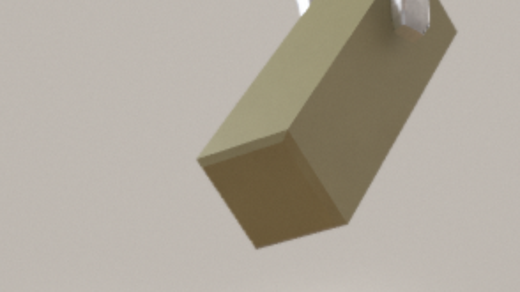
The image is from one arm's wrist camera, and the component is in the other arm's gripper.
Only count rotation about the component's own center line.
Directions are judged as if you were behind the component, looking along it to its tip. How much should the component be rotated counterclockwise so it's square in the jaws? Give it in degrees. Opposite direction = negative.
-16.3

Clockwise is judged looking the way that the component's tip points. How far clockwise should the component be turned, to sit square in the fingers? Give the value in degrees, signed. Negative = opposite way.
16.3
